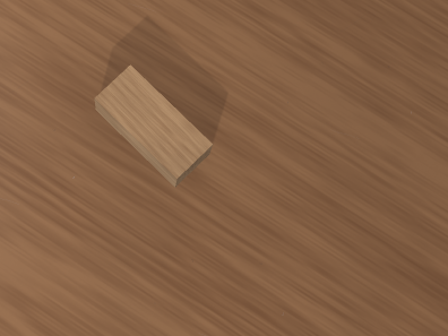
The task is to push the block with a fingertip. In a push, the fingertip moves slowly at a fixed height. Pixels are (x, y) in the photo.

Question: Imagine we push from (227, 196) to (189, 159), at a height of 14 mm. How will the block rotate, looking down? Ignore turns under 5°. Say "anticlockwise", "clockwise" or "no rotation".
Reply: no rotation
